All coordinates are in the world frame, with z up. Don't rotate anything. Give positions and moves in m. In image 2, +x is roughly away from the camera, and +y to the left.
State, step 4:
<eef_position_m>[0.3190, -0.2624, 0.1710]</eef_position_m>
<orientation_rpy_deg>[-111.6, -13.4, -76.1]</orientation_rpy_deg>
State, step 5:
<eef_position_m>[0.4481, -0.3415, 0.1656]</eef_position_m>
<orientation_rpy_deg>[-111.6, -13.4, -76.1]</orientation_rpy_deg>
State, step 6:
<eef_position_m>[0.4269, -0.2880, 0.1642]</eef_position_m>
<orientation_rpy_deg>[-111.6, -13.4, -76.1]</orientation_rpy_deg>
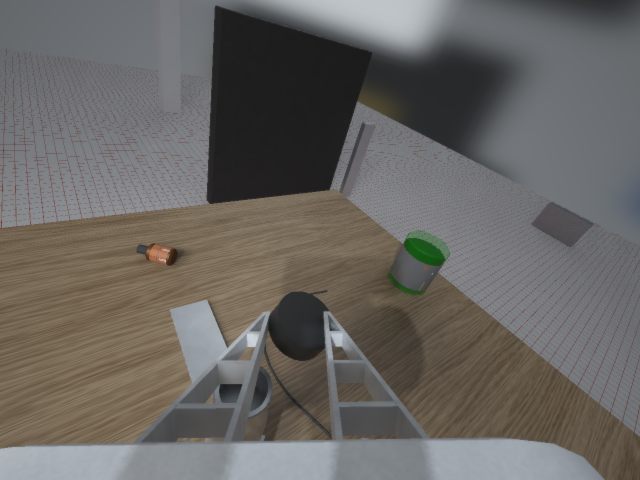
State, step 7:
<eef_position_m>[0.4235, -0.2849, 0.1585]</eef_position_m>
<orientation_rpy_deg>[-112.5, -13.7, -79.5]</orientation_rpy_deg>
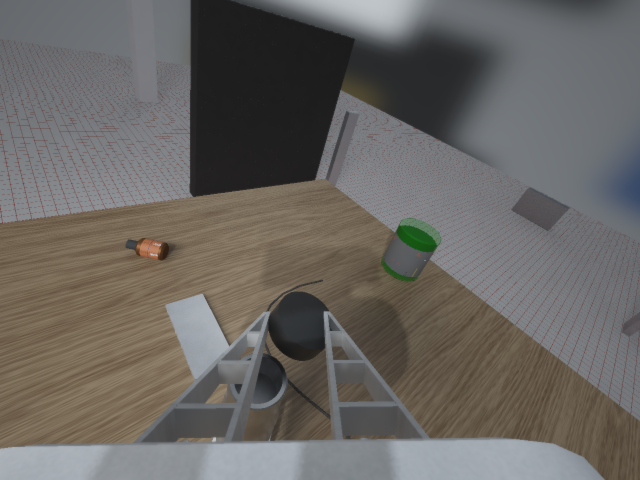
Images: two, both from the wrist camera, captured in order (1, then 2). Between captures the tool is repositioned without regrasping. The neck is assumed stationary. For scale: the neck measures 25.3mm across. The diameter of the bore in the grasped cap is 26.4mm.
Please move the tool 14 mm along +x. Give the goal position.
[0.4375, -0.2849, 0.1585]
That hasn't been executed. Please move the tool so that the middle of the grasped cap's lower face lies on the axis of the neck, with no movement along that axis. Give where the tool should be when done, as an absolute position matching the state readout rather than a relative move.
[0.3981, -0.2750, 0.1585]
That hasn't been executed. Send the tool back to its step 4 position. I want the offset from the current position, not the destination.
[-0.1045, 0.0225, 0.0125]
